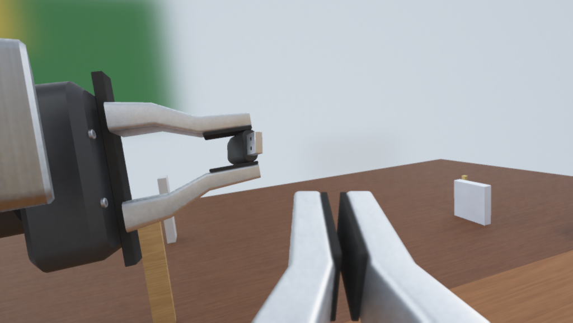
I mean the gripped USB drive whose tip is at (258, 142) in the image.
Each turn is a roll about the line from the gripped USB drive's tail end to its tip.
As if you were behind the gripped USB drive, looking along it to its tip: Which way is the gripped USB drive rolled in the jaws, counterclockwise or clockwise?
Counterclockwise
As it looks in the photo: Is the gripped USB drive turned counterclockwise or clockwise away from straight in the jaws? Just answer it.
Clockwise
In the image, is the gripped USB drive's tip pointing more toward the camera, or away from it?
Toward
